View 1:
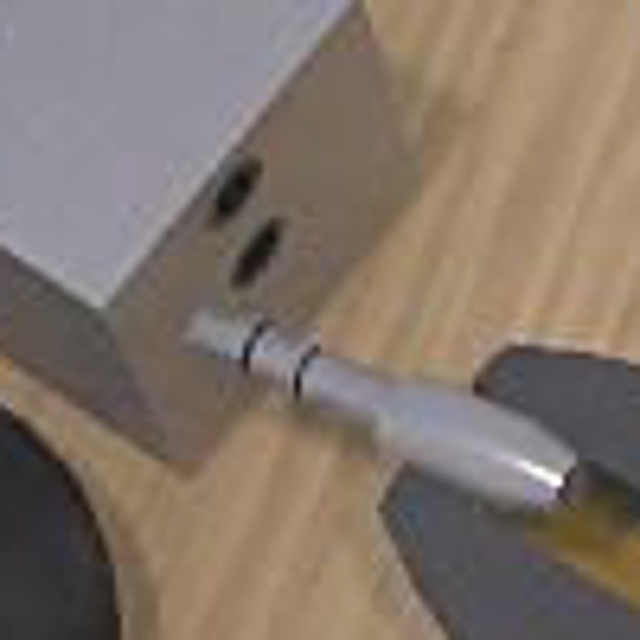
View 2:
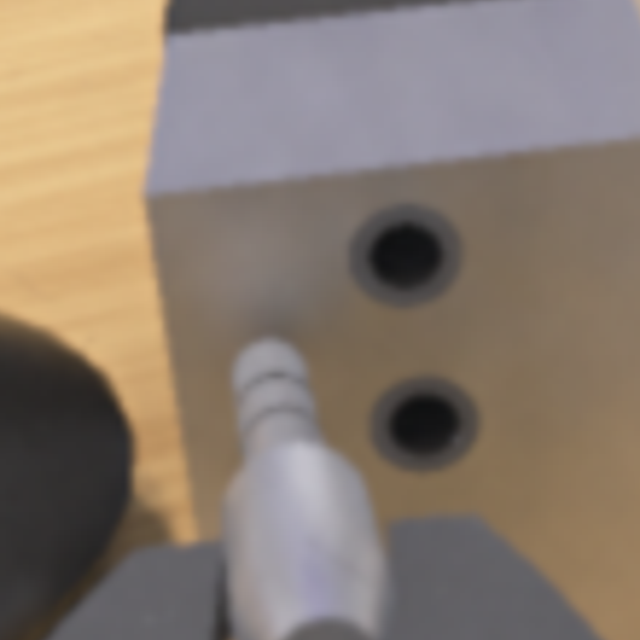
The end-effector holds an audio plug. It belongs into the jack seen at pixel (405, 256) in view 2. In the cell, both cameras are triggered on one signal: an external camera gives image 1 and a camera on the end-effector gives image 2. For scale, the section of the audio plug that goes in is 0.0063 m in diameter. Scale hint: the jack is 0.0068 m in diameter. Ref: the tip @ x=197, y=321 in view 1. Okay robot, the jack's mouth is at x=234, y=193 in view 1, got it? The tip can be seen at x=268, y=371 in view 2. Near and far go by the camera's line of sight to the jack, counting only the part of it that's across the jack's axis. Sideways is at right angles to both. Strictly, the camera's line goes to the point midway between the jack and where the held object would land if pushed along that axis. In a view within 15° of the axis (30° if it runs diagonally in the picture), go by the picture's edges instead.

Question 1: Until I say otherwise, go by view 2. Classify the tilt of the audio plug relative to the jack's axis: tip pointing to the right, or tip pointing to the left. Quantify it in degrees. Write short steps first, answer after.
Tip at x=268, y=371
30 mm back along its center line: x=295, y=513
If it were straight, that would be at x=266, y=582
The difference has a component of 33.5 px to the right
At about 13.6 px/mm, that's 33.5 / 13.6 = 2.5 mm
Its back end leans asin(2.5 / 30) = 5° that way, so its tip points to the left
So: left, 5°
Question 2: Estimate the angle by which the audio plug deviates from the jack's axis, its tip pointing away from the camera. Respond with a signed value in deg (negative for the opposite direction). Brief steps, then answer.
Tip at x=268, y=371
30 mm back along its center line: x=295, y=513
If it were straight, that would be at x=266, y=582
The difference has a component of 61.5 px nearer to the camera
At about 11.44 px/mm, that's 61.5 / 11.44 = 5.4 mm
Its back end leans asin(5.4 / 30) = 10° that way, so its tip points further from the camera
So: +10
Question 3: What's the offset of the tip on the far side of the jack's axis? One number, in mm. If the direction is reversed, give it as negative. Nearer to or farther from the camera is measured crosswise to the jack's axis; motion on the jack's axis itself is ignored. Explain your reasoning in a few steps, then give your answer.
View 2: tip at x=268, y=371, jack at x=405, y=256
View 1: tip at x=197, y=321, jack at x=234, y=193
Let g be the gap along the axis, d the offset away from view 2's camera, and s the offset to the right in view 2
s ≈ -12.6 mm
In view 2 it looks 8.4 mm out along the axis: 0.47 g + 0.88 d + 0.07 s = 8.4
In view 1 it looks 4.6 mm out along the axis: 0.92 g + 0.36 d + 0.12 s = 4.6
Solving: g = 3.2 mm, d = 8.8 mm
So: +8.8
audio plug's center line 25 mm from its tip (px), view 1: x=368, y=398
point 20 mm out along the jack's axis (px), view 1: x=368, y=278
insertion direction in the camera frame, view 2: [-0.09, -0.33, 0.94]
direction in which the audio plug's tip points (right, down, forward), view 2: [-0.16, -0.15, 0.97]
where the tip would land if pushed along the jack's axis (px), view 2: x=268, y=353
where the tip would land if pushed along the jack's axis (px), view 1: x=176, y=307
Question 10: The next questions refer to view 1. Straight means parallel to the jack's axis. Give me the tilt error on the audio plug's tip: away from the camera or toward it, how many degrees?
Away from the camera, 8°
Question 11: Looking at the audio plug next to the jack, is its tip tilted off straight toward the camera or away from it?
Its tip is tilted off away from the camera.
